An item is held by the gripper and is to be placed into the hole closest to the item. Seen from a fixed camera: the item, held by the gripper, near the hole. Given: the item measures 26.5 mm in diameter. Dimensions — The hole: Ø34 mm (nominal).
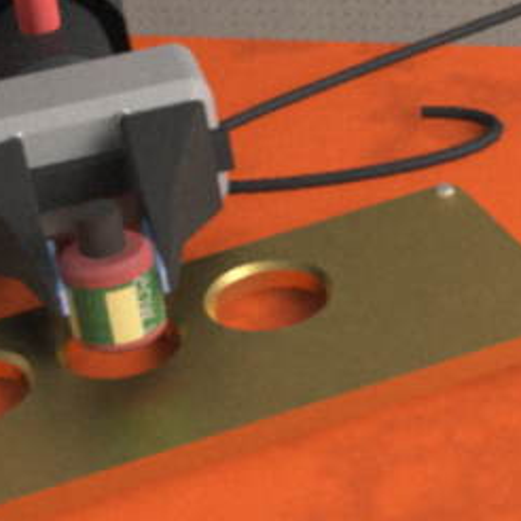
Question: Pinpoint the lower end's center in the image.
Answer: (121, 333)
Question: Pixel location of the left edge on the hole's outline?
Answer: (63, 351)
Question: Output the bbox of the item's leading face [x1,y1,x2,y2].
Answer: [82, 314, 160, 354]
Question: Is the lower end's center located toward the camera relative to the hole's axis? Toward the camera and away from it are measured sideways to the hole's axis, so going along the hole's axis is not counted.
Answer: Yes
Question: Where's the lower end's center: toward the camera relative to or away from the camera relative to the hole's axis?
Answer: Toward
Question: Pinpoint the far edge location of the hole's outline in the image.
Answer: (114, 310)
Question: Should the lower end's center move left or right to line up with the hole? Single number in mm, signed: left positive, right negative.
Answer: 0.5
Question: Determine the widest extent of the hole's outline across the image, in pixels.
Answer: 118 px
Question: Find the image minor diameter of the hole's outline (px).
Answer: 63 px
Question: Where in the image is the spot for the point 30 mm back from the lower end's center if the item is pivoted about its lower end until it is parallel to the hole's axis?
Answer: (102, 242)
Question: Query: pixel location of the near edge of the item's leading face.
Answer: (124, 352)
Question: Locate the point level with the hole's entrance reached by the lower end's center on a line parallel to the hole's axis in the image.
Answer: (125, 355)
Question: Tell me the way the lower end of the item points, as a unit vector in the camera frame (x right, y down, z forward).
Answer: [0.19, 0.93, 0.32]
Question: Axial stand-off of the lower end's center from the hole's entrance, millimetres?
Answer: 7.2 mm
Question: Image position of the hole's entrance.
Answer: (120, 340)
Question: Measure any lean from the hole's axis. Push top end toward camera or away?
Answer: toward
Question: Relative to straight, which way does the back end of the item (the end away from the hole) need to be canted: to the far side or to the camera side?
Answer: Camera side
